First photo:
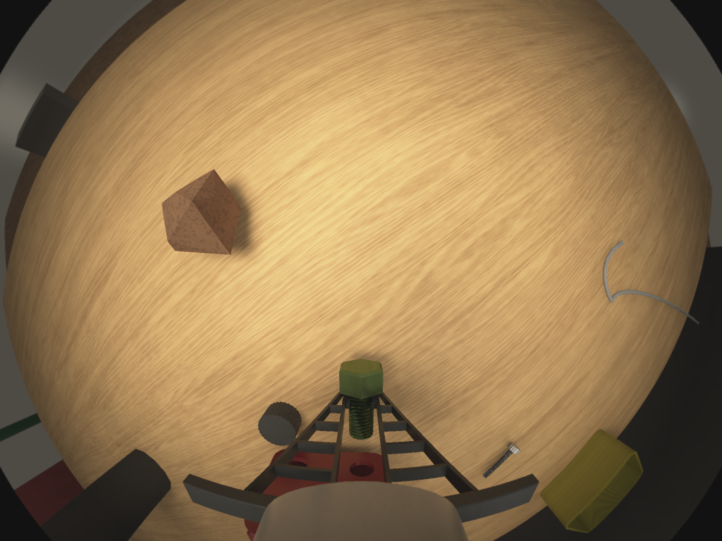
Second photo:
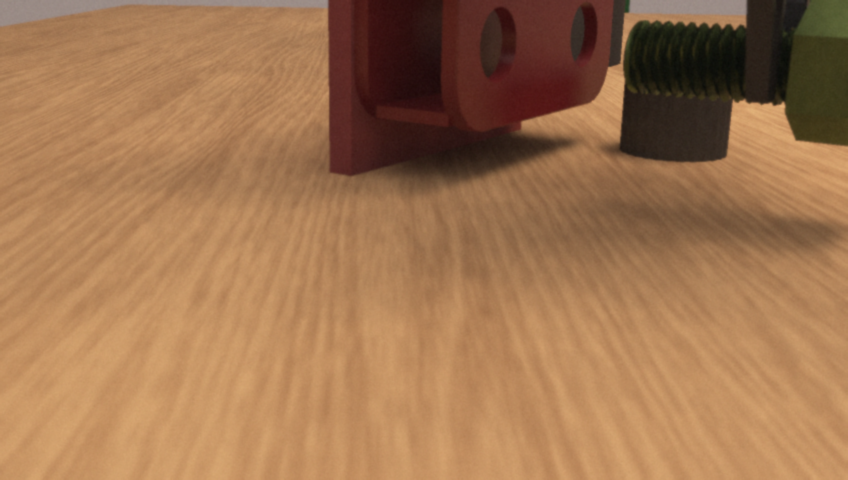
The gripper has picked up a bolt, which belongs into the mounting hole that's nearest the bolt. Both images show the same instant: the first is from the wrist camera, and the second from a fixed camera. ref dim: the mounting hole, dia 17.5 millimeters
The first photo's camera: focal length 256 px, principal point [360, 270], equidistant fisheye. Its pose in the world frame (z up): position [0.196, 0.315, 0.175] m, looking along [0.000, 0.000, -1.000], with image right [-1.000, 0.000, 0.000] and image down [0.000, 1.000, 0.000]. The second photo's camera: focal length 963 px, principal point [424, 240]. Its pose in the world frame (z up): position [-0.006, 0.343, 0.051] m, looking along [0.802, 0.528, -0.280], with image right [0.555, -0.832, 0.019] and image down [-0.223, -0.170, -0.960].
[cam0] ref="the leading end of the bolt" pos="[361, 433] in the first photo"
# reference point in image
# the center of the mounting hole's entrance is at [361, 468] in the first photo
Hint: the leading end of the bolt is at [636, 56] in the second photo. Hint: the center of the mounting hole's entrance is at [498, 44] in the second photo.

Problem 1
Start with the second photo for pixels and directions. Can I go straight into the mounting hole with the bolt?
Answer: Yes. It's lined up and straight, so slide it straight in.
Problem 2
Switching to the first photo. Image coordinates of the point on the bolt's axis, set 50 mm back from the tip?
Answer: [361, 365]
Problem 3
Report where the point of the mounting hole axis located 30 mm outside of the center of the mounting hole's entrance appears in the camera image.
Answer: [361, 438]
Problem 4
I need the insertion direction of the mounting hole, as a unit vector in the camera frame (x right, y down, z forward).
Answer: [0.00, 1.00, 0.00]
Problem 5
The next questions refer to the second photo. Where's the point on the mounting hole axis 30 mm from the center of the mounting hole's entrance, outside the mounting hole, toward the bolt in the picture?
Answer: [618, 53]
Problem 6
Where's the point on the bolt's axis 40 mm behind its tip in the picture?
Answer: [831, 70]
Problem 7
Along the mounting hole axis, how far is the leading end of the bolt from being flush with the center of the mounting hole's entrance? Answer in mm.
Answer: 33.9 mm
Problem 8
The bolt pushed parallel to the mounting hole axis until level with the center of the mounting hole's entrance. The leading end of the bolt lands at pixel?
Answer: [499, 46]
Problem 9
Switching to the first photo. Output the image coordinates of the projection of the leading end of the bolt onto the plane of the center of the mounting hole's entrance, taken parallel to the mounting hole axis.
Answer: [361, 468]
